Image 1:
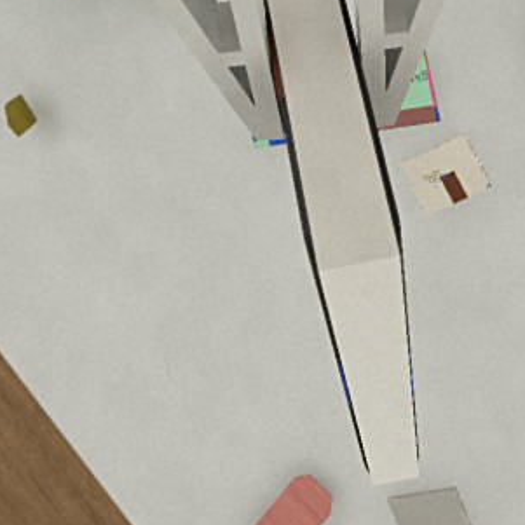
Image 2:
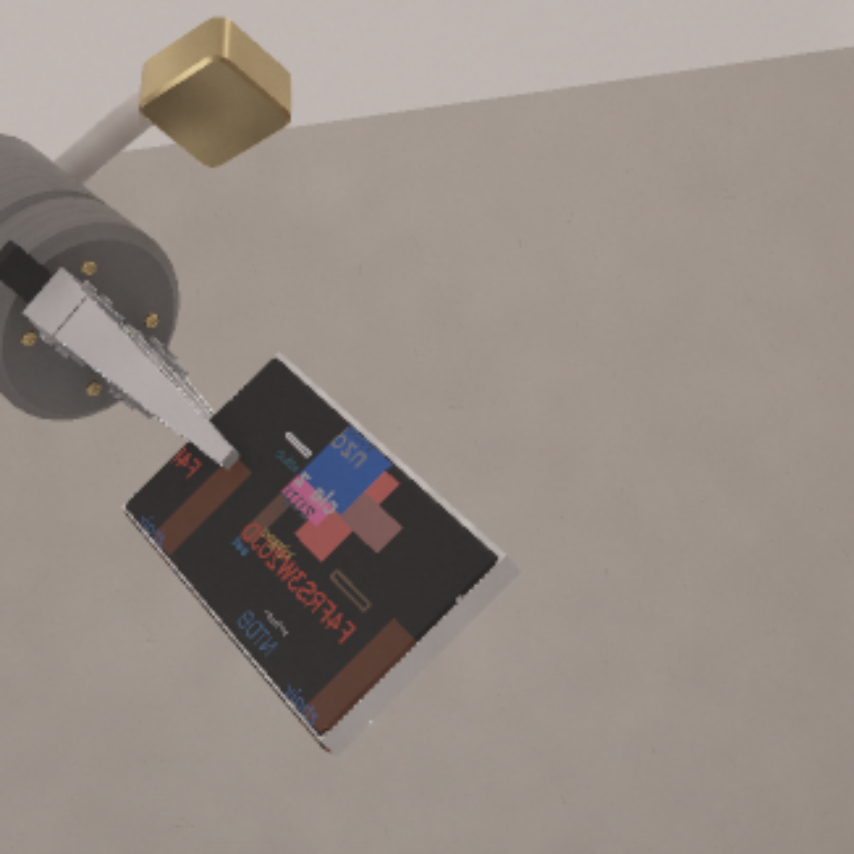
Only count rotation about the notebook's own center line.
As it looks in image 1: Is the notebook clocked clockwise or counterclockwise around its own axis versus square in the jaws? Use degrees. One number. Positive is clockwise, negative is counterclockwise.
-5
